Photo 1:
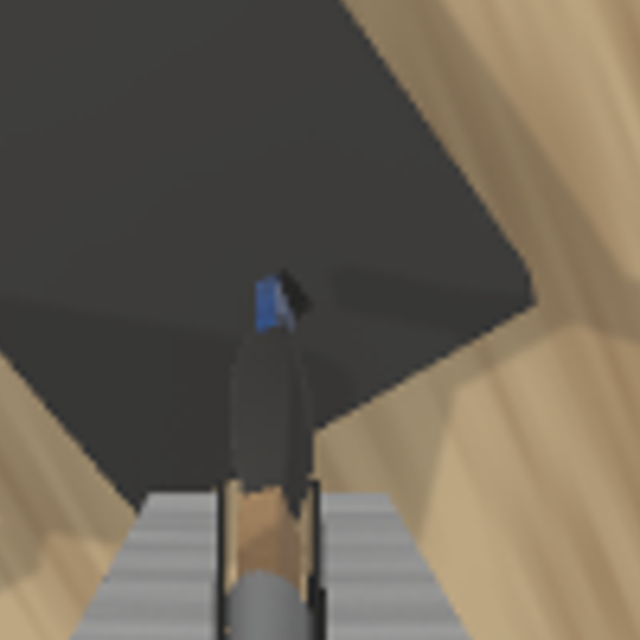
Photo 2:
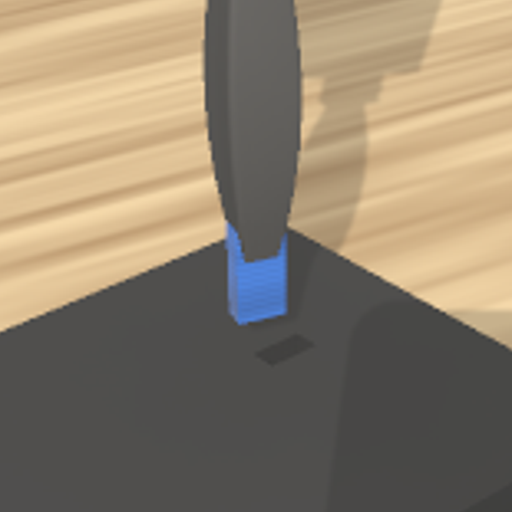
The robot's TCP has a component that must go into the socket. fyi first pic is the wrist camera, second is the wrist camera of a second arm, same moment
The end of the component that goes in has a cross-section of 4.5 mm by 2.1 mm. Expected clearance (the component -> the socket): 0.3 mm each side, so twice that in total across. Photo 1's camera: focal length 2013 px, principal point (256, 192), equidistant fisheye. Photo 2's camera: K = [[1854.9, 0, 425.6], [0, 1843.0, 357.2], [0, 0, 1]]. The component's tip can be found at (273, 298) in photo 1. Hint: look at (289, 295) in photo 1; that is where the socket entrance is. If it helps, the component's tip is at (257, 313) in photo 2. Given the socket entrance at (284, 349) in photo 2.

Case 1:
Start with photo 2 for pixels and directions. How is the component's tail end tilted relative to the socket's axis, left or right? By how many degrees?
2 deg right

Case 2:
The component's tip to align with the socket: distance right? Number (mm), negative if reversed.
2.2

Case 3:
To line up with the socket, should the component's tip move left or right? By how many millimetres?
2.2 mm right

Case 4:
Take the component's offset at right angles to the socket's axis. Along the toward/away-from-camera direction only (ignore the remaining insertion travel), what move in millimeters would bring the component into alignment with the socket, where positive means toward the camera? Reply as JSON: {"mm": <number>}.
{"mm": -1.7}

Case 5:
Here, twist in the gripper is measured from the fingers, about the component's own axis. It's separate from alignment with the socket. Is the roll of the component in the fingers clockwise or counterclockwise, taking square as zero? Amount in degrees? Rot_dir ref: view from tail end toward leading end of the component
Hard to tell from this view: probably between 5 deg clockwise and 25 deg counterclockwise. A closer look or another angle would help.

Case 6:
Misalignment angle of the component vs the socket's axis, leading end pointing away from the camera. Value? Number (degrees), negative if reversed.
1

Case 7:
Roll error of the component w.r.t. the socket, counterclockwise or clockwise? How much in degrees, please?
Unclear from this view: somewhere between 21 deg clockwise and 9 deg counterclockwise. A closer look or another angle would help.

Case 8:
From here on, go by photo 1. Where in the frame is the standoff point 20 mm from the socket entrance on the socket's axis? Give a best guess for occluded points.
(292, 398)

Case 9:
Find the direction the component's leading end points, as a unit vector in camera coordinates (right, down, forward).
[0.01, -0.45, 0.89]

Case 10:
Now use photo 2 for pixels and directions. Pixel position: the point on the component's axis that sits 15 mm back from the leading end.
(254, 160)

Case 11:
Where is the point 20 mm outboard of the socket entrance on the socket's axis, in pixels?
(275, 148)

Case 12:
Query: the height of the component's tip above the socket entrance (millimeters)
5.0

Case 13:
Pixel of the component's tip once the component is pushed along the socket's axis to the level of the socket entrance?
(260, 361)

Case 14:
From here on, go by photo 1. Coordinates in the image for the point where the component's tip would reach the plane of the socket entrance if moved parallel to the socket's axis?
(273, 274)

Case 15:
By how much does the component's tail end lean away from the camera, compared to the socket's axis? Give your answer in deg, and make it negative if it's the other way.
2
